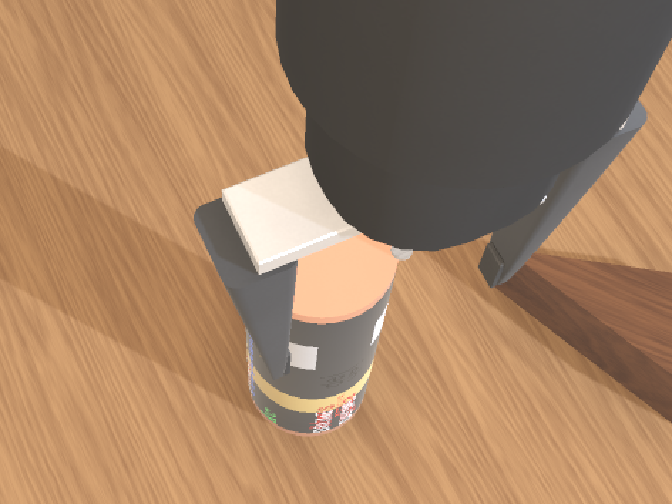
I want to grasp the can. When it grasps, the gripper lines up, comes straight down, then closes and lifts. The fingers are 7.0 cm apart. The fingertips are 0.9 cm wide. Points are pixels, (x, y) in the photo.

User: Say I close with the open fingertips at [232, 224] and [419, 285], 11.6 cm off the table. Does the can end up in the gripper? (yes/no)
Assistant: yes
